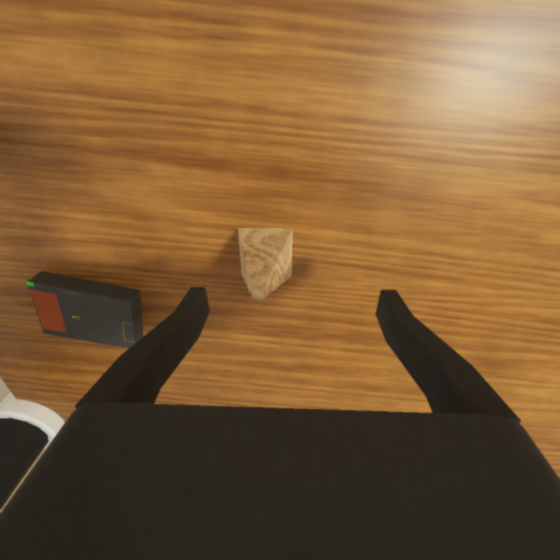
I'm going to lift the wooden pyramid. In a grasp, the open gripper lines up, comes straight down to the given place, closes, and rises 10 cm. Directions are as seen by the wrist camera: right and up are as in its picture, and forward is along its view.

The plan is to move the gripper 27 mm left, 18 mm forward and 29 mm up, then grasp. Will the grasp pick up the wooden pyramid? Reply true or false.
true
